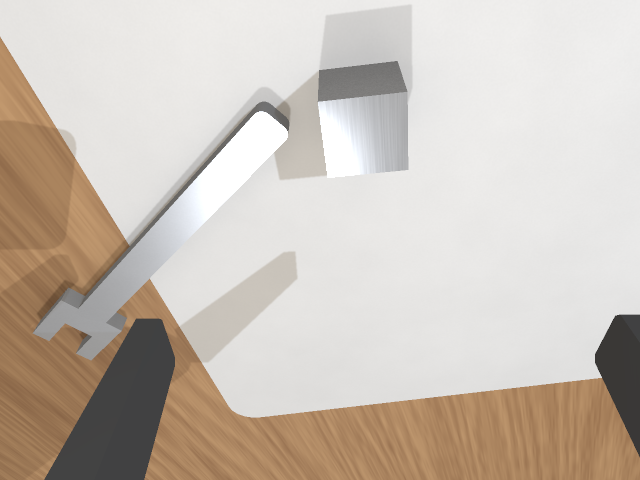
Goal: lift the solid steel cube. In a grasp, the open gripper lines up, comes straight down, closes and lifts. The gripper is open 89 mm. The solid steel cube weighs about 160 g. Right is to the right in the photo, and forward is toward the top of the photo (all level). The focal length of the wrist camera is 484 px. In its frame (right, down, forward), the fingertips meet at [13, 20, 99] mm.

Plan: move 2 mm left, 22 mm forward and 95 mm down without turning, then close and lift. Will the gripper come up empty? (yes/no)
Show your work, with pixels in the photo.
Open fingertips: [224, 71] and [495, 65]
Their height above the table: 9 mm
Way in: clear.
The fingers overlap it by 18 mm from their tips.
Width at the pads: 27 mm
Once gripped, the pads press on it head-on.
Weight: about 160 g
Center of mass: [362, 119], 13 mm horizontally from the middle of where it's gripped
The pads can hold that.
Answer: no

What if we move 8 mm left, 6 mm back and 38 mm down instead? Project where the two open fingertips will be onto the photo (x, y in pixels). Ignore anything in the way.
[178, 243] and [503, 239]
